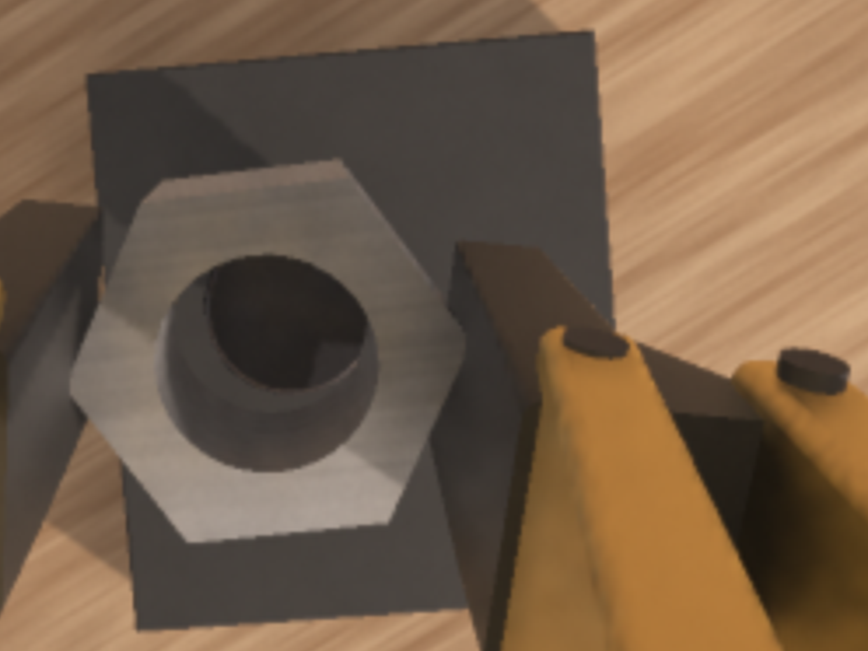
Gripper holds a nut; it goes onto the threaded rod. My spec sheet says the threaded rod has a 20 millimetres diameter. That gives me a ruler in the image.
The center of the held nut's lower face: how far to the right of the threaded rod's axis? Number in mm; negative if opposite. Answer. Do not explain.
-2.3
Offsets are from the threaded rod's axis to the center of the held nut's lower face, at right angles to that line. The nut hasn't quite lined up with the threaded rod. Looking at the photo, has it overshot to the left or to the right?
It has overshot to the left.
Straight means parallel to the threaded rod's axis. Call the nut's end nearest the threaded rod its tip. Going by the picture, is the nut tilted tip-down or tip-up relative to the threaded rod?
tip-up
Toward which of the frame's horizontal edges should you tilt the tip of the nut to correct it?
Toward the bottom edge
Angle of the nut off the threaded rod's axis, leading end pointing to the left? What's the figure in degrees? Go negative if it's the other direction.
-1
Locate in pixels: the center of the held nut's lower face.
[270, 319]
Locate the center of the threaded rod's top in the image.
[291, 309]
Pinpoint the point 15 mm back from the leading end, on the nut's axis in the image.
[266, 358]
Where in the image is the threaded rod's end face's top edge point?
[291, 227]
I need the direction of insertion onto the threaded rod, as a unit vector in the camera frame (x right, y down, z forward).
[0.03, -0.05, 1.00]
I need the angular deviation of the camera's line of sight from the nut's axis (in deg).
14°
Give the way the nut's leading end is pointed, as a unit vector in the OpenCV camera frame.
[0.04, -0.13, 0.99]
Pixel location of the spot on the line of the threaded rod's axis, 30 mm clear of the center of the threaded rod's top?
[294, 364]
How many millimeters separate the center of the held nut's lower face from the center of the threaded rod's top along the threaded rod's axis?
Can't tell exactly when looking along the axis: probably 2 to 15 mm. A look from the side would help.
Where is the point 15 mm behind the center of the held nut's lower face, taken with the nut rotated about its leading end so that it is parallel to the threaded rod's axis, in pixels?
[268, 346]
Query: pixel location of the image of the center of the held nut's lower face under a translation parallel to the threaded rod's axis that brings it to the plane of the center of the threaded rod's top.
[271, 311]
